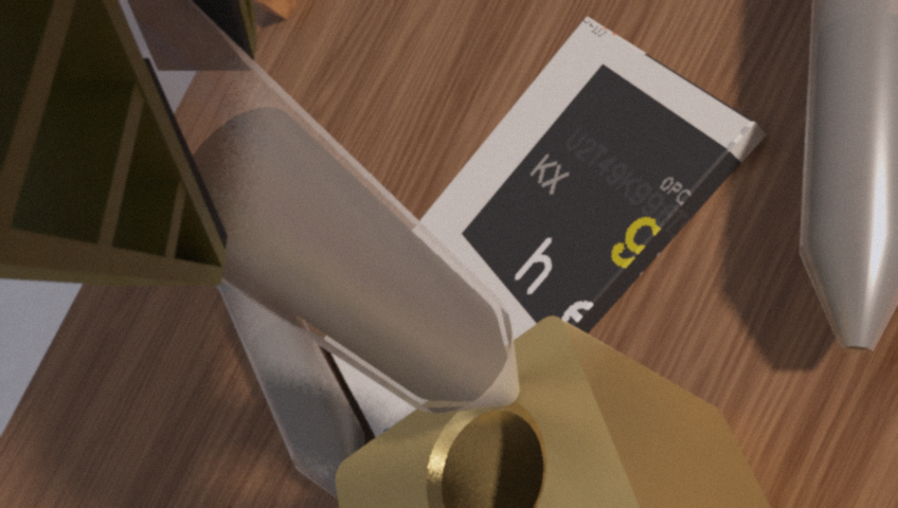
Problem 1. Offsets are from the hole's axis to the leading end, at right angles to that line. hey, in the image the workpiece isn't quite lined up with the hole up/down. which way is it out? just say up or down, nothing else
up
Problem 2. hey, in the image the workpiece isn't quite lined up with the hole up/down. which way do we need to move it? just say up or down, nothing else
down
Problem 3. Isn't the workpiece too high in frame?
Yes
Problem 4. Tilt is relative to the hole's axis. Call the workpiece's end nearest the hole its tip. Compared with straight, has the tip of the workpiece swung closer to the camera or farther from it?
farther
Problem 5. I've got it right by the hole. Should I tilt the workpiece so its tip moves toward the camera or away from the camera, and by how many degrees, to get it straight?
Tip toward the camera, 8°
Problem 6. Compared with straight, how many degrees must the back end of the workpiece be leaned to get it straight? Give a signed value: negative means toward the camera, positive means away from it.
+8°
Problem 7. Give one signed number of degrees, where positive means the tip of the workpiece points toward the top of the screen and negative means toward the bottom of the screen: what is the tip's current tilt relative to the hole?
-8
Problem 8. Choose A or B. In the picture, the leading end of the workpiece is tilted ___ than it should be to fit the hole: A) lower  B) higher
A
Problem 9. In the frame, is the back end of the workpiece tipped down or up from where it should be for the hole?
up
